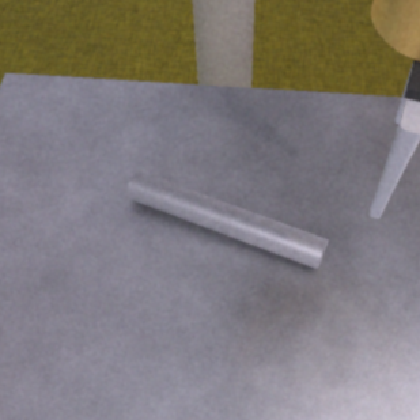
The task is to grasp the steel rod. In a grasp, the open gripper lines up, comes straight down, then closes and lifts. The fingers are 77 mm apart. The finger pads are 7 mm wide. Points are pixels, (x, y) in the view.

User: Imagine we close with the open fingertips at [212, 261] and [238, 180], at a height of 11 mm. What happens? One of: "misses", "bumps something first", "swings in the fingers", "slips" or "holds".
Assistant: holds
